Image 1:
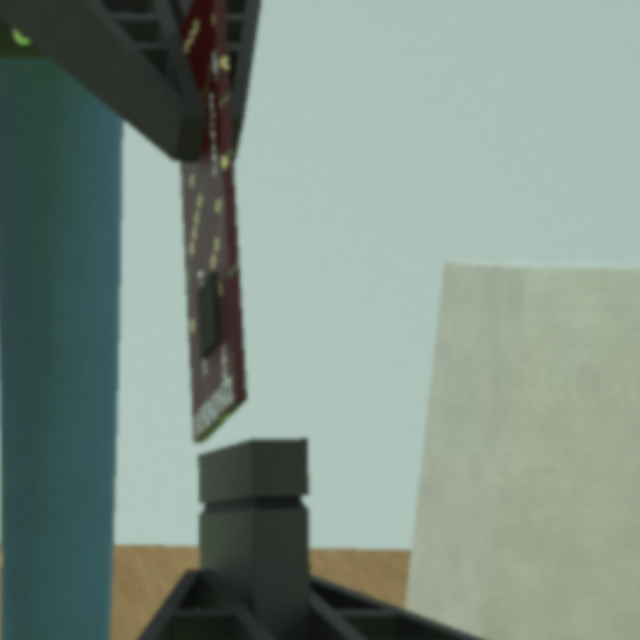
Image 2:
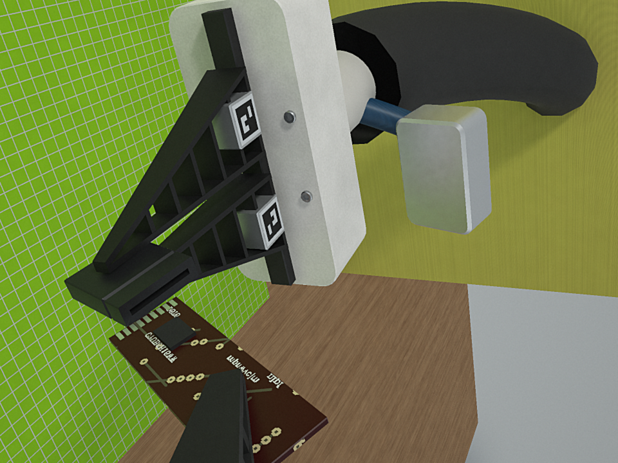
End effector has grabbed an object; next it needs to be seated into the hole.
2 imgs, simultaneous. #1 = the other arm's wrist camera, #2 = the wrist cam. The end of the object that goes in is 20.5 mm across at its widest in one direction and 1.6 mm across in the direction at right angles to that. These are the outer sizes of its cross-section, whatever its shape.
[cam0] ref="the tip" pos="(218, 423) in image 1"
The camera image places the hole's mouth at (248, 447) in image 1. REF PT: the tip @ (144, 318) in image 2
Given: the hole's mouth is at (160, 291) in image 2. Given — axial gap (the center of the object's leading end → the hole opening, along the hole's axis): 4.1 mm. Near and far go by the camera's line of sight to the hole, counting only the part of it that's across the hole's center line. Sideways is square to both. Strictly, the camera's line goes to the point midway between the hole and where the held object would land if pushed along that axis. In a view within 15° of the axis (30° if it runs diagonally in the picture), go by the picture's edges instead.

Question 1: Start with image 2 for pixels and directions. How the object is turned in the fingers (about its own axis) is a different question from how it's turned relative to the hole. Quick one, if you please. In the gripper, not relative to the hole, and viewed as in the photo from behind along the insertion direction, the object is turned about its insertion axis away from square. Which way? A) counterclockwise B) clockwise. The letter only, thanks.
A

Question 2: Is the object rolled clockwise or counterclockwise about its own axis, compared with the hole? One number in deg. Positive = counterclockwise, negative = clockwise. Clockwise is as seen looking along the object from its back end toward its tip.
1

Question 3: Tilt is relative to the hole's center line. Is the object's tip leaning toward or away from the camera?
It's leaning away from the camera.

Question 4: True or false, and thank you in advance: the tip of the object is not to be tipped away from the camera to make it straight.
True

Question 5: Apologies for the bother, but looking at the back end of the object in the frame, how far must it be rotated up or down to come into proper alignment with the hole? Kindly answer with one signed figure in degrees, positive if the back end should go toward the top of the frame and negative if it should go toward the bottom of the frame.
+9°

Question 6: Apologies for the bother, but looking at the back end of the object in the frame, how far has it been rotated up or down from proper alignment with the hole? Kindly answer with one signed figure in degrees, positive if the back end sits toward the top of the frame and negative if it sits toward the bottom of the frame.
-9°

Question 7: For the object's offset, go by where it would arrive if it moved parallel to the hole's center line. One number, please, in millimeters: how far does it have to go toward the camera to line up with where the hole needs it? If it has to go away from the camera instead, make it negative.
-4.1 mm

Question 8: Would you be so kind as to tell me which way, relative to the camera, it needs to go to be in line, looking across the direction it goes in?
Away from the camera

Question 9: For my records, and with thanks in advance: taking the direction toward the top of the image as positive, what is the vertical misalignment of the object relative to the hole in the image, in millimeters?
-8.6 mm

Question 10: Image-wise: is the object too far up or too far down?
Too far down
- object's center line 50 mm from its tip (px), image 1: (201, 98)
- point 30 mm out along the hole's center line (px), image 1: (245, 220)
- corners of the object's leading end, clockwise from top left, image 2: (108, 338), (175, 296), (177, 300), (110, 342)
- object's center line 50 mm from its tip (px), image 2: (241, 411)
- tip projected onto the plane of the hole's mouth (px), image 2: (135, 314)
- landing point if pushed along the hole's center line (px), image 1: (219, 452)
